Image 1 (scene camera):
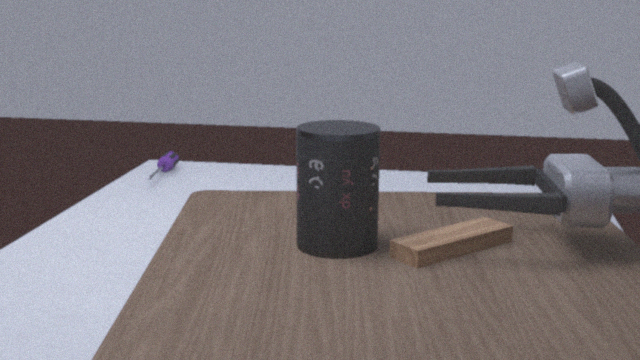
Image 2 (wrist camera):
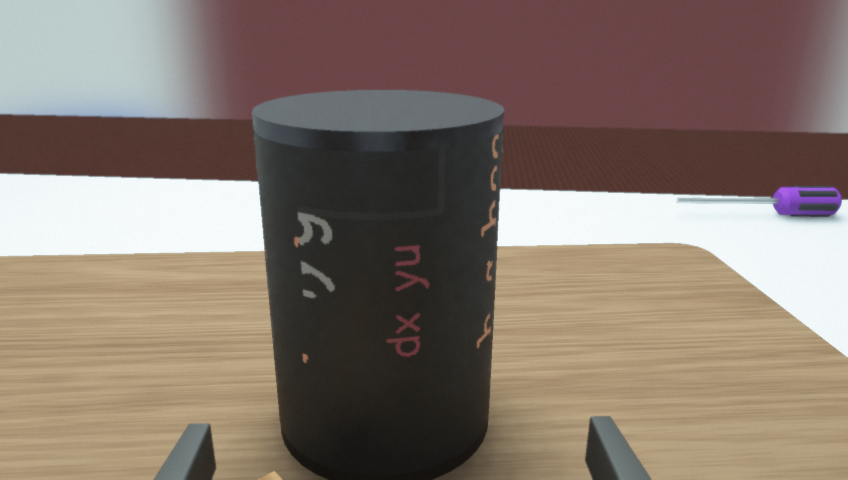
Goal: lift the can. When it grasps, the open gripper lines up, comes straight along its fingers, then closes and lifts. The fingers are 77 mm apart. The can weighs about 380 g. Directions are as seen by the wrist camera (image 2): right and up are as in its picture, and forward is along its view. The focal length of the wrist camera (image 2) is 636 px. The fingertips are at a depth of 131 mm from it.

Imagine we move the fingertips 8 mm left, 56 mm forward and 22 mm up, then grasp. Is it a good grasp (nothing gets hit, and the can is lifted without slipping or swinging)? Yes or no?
No

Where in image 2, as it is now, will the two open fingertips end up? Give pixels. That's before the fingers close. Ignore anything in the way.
[249, 307] and [511, 304]

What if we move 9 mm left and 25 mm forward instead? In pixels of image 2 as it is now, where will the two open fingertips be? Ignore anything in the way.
[210, 413] and [525, 407]

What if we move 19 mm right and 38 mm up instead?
[307, 262] and [679, 259]
